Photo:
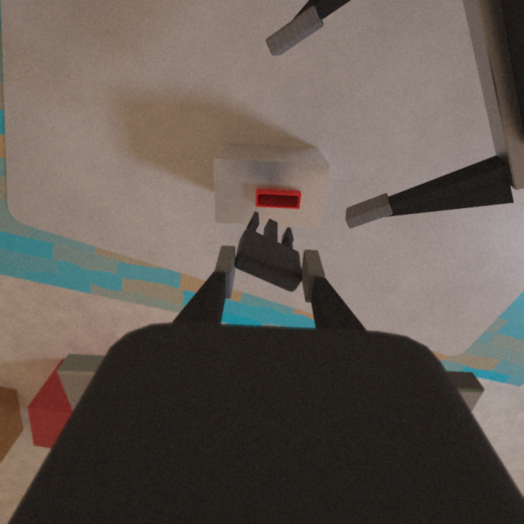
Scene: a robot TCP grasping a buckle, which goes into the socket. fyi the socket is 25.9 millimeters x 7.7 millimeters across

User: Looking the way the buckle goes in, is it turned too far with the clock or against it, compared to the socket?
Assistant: With it

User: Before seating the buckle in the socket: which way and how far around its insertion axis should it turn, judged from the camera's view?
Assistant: counterclockwise 23.3°

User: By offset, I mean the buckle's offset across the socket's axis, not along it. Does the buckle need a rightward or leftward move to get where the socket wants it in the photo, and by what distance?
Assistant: Rightward, 5.1 mm

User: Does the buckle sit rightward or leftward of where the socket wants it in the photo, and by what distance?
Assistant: Leftward, 5.1 mm

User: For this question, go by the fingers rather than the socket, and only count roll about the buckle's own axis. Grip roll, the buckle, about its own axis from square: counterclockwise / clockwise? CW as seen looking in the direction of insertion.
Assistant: Clockwise

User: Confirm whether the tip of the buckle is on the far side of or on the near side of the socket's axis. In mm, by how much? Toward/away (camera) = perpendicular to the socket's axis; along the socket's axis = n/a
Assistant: Far side, 1.8 mm

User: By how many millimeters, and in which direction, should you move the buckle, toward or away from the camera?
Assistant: 1.8 mm toward the camera

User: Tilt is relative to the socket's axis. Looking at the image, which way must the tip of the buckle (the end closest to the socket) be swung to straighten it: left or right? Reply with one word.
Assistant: left
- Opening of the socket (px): (278, 200)
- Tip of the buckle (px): (270, 224)
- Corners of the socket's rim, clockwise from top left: (257, 193), (299, 195), (298, 207), (257, 205)
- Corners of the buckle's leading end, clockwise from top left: (254, 211), (291, 228), (286, 238), (249, 221)
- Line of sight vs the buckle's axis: 23.6 degrees
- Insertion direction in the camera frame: [0.01, -0.50, 0.86]
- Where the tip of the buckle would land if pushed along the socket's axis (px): (270, 203)
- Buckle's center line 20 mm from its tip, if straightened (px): (271, 241)
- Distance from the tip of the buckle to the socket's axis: 5.4 mm
